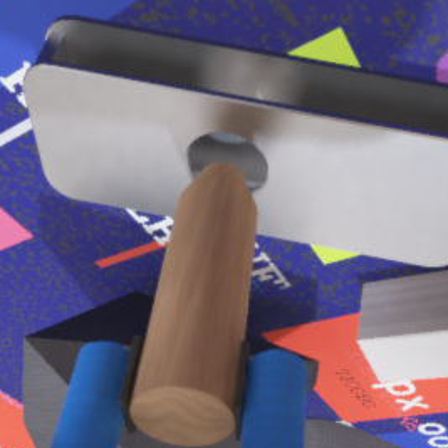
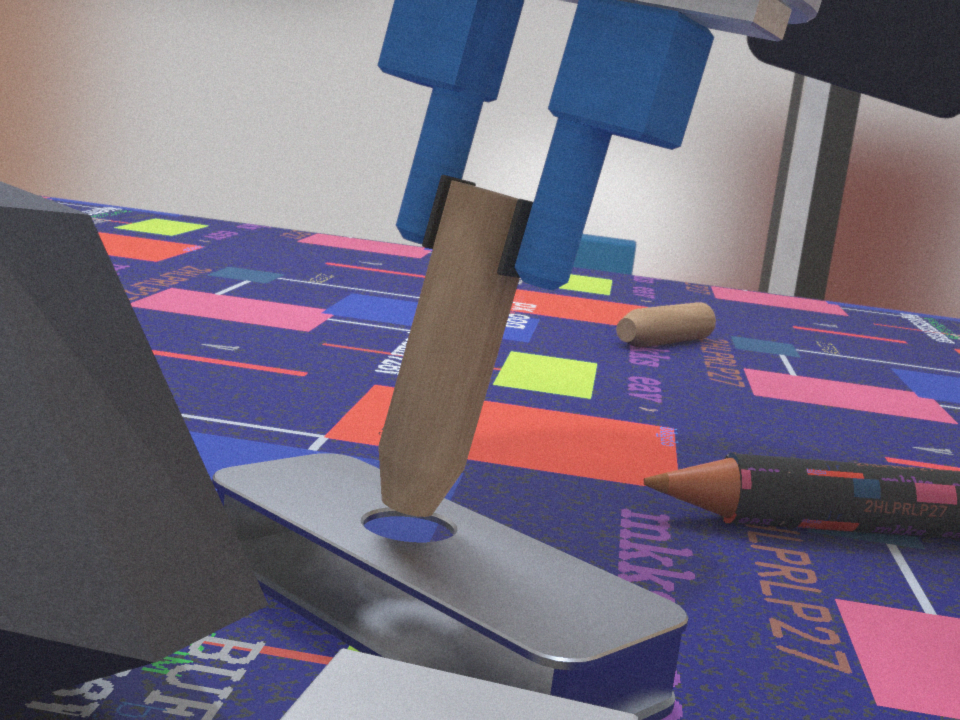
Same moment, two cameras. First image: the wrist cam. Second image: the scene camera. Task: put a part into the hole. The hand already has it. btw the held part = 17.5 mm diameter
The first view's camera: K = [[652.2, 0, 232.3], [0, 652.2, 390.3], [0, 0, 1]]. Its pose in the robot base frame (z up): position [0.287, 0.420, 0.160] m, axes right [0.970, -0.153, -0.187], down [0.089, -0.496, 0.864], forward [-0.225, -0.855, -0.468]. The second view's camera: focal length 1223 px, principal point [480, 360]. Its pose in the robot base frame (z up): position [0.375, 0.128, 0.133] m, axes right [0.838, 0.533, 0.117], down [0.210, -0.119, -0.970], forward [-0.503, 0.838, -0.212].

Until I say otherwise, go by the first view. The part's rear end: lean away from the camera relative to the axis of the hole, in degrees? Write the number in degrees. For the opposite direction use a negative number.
-9
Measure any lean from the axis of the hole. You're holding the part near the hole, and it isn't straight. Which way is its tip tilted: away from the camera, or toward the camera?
away
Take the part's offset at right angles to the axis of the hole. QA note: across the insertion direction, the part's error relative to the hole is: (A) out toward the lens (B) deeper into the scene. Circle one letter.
B
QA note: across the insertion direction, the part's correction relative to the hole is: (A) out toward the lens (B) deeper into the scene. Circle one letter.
A
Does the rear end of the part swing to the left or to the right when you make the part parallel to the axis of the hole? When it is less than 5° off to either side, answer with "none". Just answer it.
none
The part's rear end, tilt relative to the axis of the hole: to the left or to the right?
Right
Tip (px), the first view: [222, 182]
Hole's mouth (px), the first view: [226, 167]
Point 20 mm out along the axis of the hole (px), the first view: [208, 234]
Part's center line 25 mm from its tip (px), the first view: [209, 259]
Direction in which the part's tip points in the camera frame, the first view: [0.09, -0.80, 0.59]
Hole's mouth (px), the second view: [409, 524]
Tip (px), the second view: [407, 506]
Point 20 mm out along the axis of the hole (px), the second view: [419, 427]
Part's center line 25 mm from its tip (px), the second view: [441, 386]
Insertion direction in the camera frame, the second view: [-0.12, 0.97, 0.21]
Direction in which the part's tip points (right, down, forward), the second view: [-0.27, 0.95, 0.16]
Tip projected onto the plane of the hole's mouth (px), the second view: [405, 524]
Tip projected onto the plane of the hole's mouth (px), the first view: [225, 170]
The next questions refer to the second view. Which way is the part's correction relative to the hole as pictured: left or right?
Right
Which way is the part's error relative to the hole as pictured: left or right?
Left
